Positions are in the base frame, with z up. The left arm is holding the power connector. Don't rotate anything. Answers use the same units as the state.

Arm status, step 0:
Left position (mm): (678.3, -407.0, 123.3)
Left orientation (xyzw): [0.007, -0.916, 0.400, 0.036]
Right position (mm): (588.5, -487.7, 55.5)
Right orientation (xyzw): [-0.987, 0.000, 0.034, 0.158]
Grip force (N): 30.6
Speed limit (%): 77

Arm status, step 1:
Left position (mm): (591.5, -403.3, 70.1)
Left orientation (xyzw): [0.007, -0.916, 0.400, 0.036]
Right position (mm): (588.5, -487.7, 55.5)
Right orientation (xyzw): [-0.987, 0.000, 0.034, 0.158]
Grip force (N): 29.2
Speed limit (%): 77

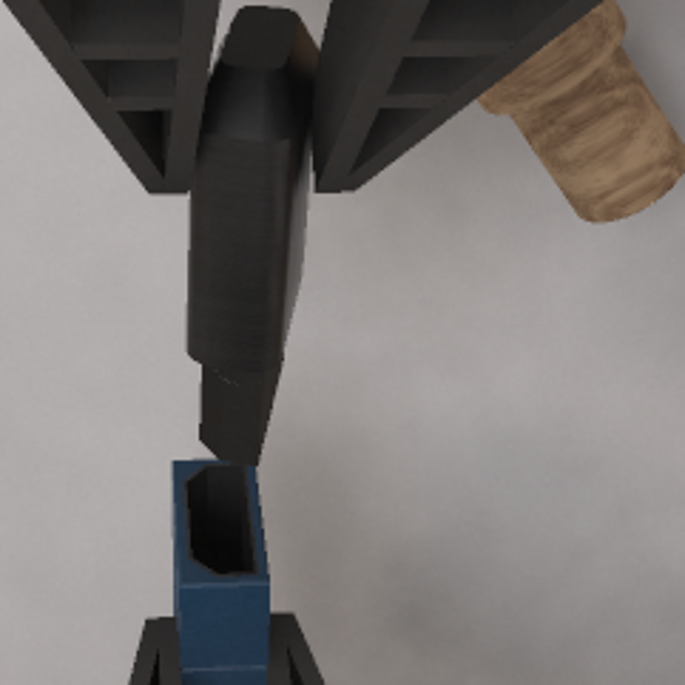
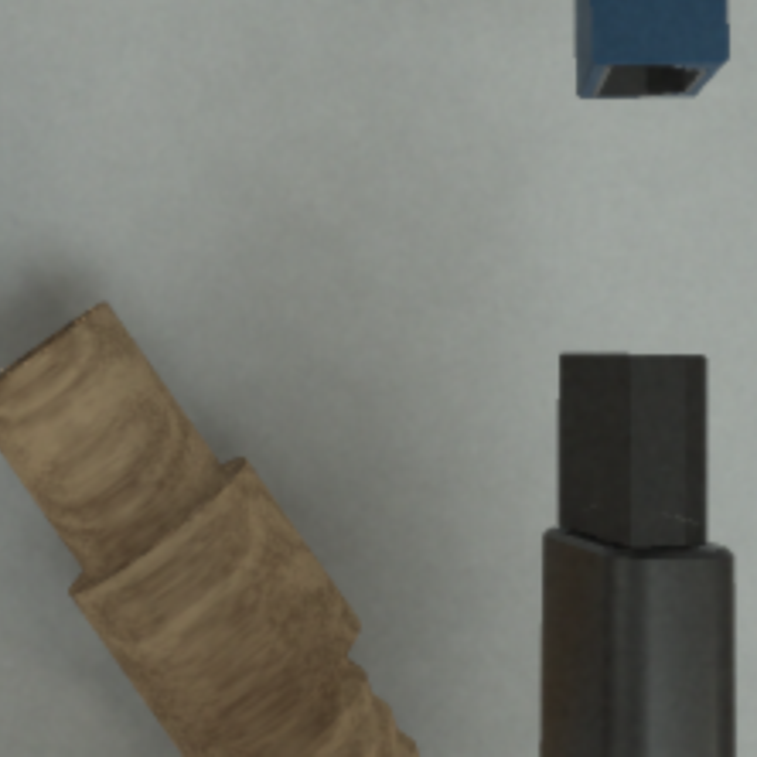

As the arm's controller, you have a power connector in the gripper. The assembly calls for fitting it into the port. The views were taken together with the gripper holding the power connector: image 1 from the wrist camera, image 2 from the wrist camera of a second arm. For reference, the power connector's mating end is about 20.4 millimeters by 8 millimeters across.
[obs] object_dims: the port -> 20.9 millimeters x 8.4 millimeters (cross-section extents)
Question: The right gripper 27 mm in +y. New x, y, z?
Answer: (588.5, -460.7, 55.5)
